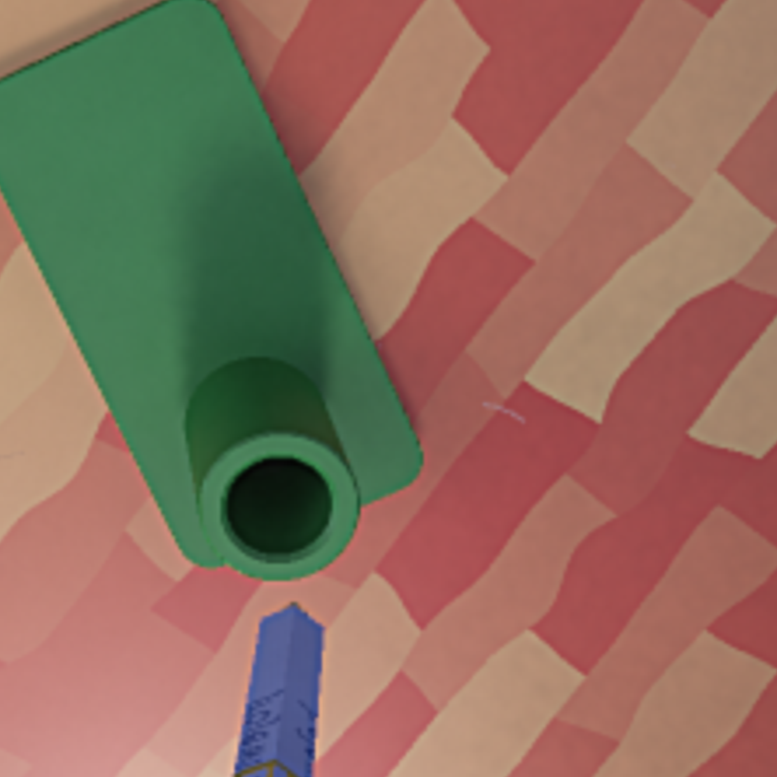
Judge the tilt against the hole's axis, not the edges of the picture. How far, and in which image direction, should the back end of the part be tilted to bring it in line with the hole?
7.9° to the right
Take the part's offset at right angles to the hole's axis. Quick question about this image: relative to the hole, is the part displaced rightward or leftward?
It's displaced leftward.
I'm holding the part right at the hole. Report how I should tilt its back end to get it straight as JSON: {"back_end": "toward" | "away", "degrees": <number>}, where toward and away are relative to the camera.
{"back_end": "away", "degrees": 7.4}
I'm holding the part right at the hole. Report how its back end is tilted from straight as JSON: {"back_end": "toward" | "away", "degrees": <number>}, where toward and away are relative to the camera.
{"back_end": "toward", "degrees": 7.4}
